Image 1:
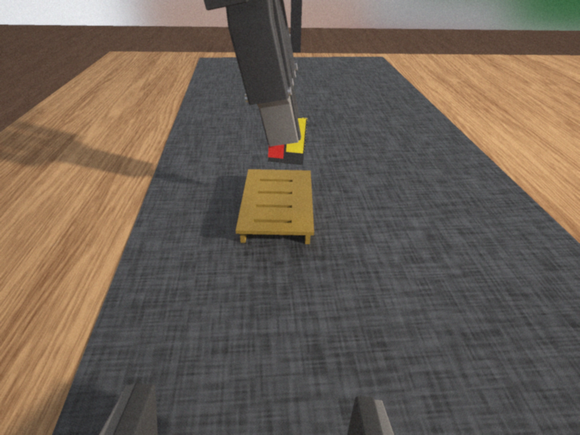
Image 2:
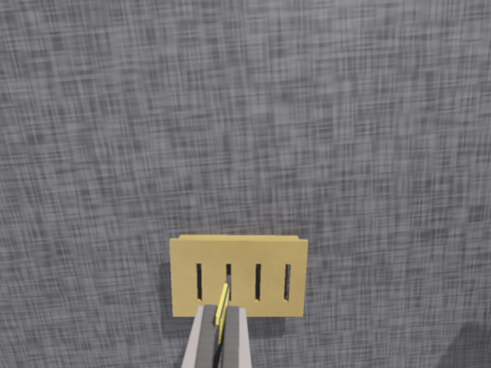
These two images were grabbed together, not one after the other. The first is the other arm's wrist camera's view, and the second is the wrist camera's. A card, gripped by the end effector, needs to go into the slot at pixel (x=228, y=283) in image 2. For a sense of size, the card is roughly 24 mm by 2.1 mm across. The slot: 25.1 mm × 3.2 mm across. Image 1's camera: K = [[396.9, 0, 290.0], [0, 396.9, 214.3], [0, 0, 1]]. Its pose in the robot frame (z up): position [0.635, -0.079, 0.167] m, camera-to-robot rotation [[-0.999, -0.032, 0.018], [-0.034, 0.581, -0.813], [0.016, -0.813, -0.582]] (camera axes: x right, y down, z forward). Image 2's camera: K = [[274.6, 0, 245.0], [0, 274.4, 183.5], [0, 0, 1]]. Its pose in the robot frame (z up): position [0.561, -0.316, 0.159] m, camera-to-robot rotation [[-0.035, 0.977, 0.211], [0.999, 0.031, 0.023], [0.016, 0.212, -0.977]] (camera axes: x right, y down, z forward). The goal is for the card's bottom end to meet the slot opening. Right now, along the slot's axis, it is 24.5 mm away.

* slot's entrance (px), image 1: (274, 192)
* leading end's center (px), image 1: (285, 162)
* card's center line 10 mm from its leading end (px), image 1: (286, 149)
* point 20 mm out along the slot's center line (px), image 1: (274, 168)
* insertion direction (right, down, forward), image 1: [-0.02, 0.81, 0.58]
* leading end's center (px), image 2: (227, 297)
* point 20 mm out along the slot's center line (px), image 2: (226, 304)
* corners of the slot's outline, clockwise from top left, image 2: (225, 263), (231, 263), (231, 301), (225, 301)
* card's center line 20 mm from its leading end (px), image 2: (221, 324)
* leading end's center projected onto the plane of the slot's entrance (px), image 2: (229, 271)
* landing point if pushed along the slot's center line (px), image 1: (285, 193)
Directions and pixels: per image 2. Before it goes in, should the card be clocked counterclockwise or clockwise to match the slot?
counterclockwise
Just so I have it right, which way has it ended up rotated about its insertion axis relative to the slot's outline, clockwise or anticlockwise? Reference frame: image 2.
Clockwise
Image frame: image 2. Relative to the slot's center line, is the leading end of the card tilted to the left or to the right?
right
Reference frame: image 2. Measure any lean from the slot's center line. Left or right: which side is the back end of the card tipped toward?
Left
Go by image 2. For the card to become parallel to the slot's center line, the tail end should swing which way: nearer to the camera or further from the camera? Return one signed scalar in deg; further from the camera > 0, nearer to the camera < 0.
2.7
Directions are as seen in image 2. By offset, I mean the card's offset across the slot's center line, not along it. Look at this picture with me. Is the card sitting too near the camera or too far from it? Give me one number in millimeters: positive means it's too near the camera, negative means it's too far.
+7.5 mm
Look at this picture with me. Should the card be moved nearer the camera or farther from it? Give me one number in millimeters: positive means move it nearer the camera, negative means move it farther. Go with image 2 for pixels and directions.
-7.5 mm
